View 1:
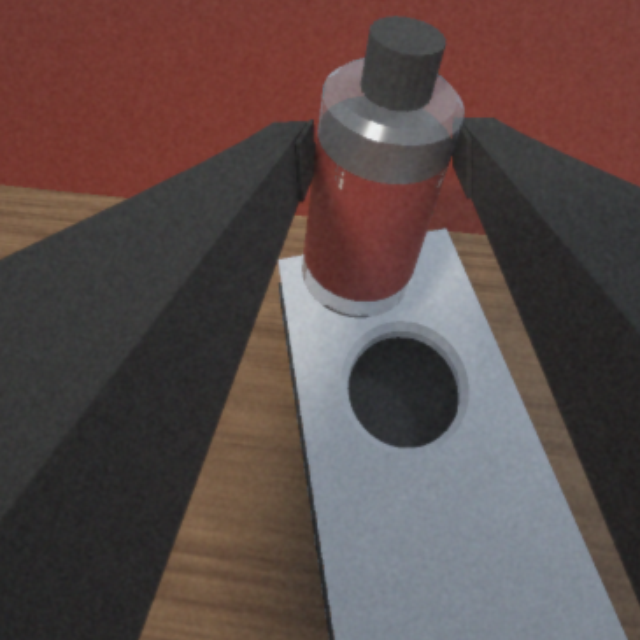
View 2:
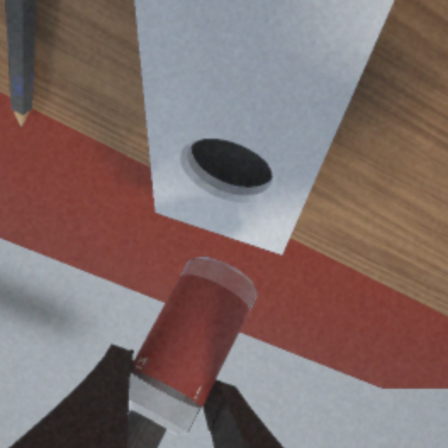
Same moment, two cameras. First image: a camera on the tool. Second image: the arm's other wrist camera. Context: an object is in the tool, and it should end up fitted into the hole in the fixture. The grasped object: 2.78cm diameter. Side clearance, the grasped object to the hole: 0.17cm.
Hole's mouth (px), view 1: [404, 381]
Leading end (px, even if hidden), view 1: [355, 273]
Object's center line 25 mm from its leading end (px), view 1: [370, 206]
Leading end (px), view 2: [224, 275]
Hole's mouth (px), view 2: [227, 173]
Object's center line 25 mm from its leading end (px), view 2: [192, 335]
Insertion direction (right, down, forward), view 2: [0.37, -0.88, 0.29]
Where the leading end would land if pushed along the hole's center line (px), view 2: [250, 208]
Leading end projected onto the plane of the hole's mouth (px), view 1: [352, 330]

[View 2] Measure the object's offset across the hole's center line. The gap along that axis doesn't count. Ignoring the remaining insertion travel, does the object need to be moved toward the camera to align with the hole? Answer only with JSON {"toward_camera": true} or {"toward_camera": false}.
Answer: {"toward_camera": true}

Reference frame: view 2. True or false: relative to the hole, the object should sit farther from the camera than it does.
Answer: False

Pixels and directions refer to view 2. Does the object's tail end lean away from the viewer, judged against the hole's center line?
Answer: Yes

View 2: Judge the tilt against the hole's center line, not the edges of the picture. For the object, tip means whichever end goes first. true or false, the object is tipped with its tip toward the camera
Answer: true

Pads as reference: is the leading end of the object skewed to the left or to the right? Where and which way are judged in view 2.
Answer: Right

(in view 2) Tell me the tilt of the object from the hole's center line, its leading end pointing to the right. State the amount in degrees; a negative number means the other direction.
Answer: 6

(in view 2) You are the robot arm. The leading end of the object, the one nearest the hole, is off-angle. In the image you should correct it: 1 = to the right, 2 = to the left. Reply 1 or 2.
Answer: 2

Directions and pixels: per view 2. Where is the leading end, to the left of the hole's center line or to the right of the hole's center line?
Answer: Right

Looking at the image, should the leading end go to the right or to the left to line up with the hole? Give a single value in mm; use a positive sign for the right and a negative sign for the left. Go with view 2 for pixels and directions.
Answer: -12.4

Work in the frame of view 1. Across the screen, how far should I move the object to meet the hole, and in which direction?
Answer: 16.7 mm to the right
